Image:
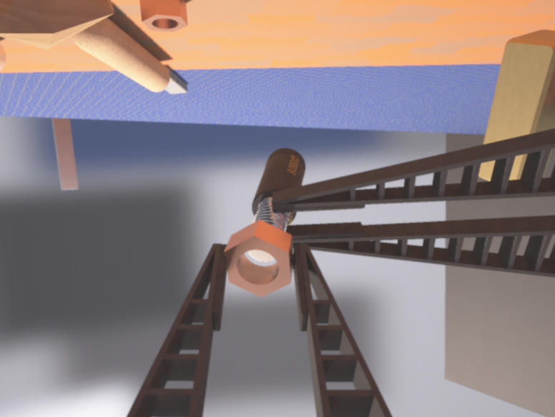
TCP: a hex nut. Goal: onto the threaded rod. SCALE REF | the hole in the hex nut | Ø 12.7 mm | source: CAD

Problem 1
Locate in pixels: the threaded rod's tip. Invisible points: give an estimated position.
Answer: [263, 248]
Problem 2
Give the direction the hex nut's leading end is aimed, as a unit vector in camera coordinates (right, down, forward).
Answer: [0.16, -0.53, 0.84]
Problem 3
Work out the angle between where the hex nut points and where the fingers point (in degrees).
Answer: 9°
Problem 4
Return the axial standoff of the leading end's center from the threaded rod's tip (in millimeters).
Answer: 1.0 mm
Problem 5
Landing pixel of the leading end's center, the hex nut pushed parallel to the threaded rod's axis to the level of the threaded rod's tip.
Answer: [263, 247]
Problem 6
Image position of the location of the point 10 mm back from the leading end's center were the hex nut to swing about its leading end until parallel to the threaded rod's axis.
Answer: [257, 269]
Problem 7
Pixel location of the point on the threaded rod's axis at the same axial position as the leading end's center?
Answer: [262, 250]
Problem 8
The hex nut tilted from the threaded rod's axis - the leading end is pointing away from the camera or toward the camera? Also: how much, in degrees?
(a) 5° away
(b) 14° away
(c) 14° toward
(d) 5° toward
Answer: a
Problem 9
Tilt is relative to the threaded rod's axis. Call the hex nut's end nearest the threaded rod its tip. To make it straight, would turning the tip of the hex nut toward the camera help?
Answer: Yes
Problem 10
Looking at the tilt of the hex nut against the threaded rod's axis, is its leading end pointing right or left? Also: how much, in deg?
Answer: 0°
